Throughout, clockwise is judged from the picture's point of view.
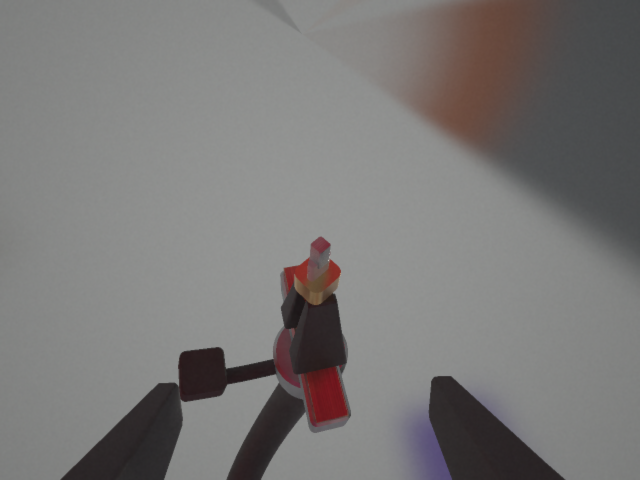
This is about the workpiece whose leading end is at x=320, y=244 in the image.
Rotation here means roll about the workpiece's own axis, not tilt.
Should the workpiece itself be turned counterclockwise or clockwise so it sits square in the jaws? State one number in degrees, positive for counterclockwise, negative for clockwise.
-32

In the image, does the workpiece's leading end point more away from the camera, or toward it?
Toward

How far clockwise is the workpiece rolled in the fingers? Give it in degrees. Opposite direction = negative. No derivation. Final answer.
-32
